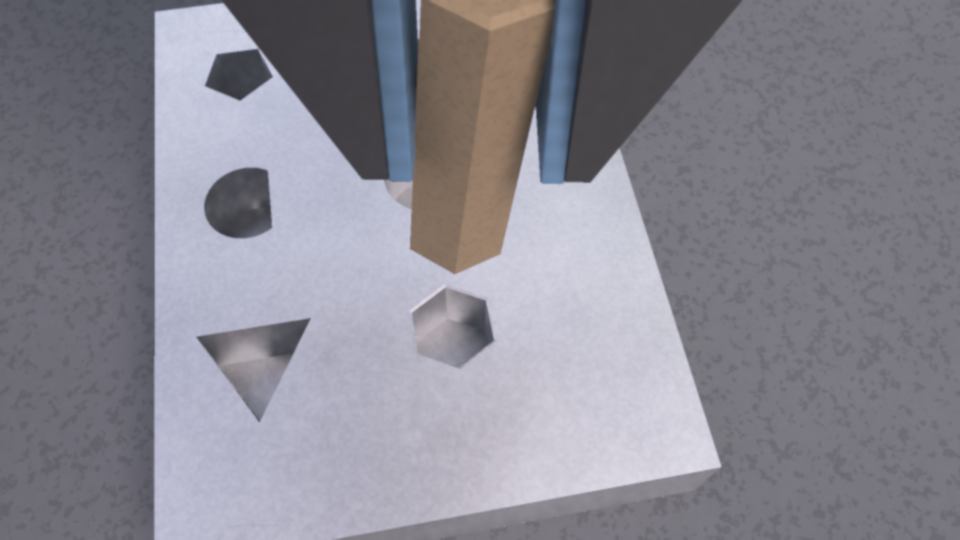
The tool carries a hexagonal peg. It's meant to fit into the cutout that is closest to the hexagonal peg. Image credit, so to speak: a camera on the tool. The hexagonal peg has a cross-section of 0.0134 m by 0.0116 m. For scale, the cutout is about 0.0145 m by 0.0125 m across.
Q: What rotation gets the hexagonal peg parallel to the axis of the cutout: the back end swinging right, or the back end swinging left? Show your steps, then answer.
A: Leading end at x=455, y=232
30 mm back along its center line: x=477, y=68
If it were straight, that would be at x=450, y=79
The difference has a component of 27.8 px right
At about 10.3 px/mm, that's 27.8 / 10.3 = 2.7 mm
Its back end leans asin(2.7 / 30) = 5° that way, so its leading end points left
Answer: Left
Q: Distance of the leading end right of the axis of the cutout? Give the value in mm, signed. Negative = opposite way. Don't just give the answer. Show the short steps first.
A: Leading end at x=455, y=232, cutout at x=452, y=325
Gap along the axis ≈ 30.8 mm
Pushed straight in, it lands at x=458, y=325
Its miss has a component of 6.1 px right
Scale that way ≈ 6.11 px/mm
Offset = 6.1 / 6.11 = 1.0 mm
Answer: +1.0
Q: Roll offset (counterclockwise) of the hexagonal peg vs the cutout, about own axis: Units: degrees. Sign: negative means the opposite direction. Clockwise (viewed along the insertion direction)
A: -11
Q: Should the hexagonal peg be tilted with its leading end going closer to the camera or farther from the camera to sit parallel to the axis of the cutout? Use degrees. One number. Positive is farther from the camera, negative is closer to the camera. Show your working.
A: Leading end at x=455, y=232
30 mm back along its center line: x=477, y=68
If it were straight, that would be at x=450, y=79
The difference has a component of 11.4 px farther from the camera
At about 8.05 px/mm, that's 11.4 / 8.05 = 1.4 mm
Its back end leans asin(1.4 / 30) = 3° that way, so its leading end points closer to the camera
Answer: +3
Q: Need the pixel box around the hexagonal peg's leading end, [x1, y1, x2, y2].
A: [415, 197, 494, 269]
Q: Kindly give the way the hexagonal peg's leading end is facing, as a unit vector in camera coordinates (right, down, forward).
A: [-0.09, 0.50, 0.86]
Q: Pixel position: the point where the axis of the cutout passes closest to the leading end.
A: x=447, y=232
